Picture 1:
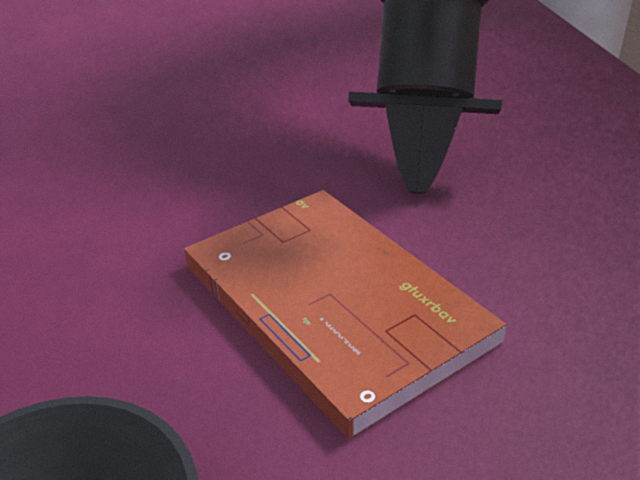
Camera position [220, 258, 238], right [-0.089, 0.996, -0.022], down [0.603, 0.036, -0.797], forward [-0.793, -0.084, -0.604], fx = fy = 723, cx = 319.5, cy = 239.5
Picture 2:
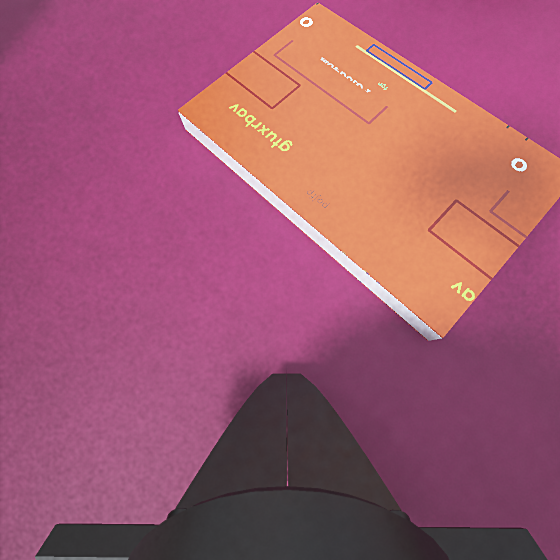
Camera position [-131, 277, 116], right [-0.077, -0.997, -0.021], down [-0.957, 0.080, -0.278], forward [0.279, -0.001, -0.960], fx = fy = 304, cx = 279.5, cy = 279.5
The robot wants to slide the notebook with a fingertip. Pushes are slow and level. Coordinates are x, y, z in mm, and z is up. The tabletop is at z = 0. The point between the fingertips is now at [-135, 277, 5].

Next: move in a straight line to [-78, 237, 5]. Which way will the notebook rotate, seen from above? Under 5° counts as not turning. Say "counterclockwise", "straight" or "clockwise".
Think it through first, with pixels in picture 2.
The push goes from [286, 382] to [375, 224].
In picture 2, it goes mostly up.
The center of mass is at [365, 149].
The push's line passes right of the center of mass.
Pushing up, right of the center of mass, turns it counterclockwise.
Answer: counterclockwise

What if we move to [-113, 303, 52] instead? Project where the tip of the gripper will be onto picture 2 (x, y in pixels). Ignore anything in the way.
[161, 293]
